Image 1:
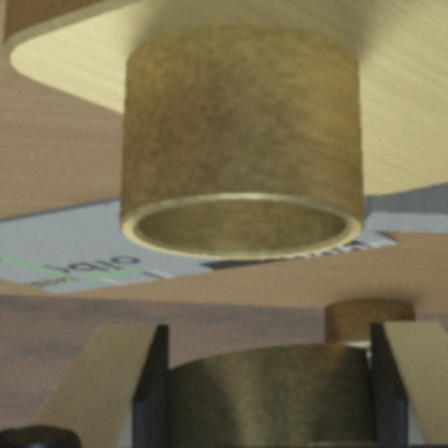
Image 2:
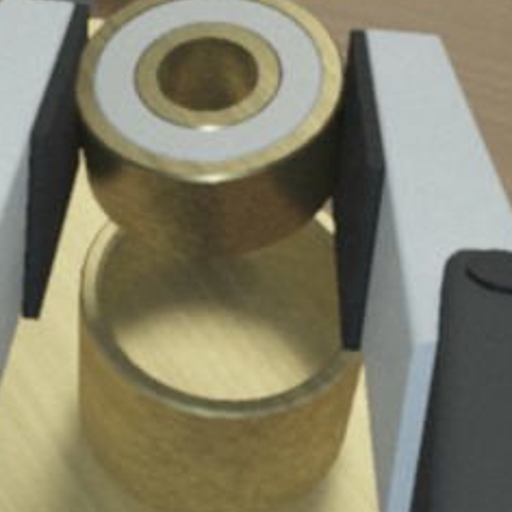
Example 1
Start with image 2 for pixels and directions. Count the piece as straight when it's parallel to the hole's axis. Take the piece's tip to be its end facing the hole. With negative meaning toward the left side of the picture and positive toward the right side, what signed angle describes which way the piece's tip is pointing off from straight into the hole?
+6°

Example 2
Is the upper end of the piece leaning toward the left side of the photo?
Yes

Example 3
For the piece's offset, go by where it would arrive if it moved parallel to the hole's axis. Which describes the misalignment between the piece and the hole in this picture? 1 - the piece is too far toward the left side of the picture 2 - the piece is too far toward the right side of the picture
1

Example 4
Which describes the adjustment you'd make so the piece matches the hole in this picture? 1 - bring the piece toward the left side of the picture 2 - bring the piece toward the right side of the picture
2

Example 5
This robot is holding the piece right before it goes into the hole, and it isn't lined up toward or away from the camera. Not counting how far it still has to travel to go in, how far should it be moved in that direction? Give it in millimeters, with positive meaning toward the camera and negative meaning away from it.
+3.8 mm

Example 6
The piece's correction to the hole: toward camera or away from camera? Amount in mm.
Toward camera, 3.8 mm.
